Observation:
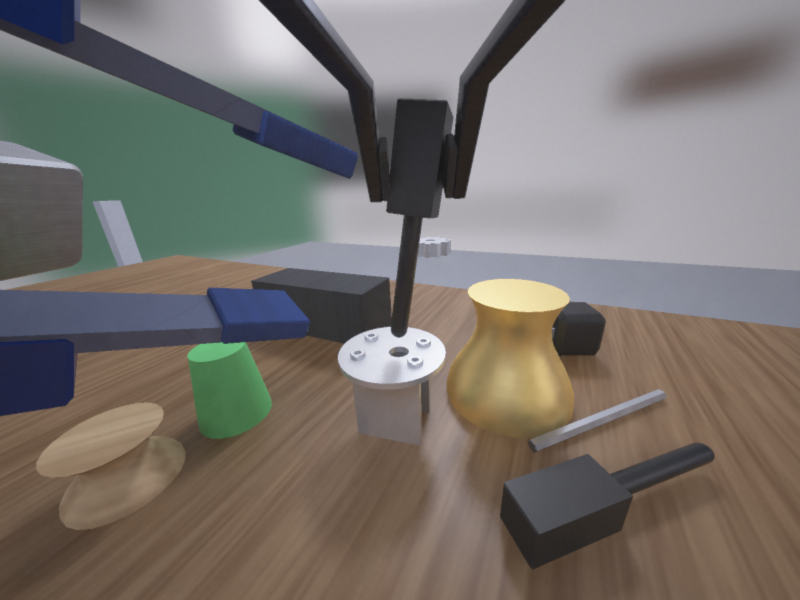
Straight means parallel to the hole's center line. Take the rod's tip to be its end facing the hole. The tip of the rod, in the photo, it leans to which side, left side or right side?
left
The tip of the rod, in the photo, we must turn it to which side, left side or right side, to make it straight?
right
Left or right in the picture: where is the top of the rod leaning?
Right
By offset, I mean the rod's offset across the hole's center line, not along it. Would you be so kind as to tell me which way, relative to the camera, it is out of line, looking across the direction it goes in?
Toward the camera
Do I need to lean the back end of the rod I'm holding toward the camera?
Yes.
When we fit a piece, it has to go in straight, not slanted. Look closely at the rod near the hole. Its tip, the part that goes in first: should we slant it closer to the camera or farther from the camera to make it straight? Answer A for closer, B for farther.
B
